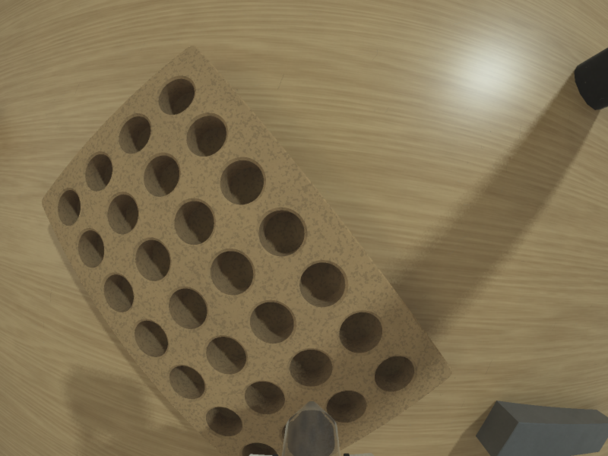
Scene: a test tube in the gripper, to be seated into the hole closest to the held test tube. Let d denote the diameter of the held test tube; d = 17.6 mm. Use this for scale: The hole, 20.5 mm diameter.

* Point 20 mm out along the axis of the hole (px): [310, 390]
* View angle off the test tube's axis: 33.8°
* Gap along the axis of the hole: 30.2 mm
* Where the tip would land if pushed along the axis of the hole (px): [311, 371]
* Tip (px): [311, 405]

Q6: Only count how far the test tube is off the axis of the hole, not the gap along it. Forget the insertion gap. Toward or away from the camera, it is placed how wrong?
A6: Too far away from the camera
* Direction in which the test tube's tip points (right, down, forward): [0.03, -0.03, 1.00]
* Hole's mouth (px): [311, 369]
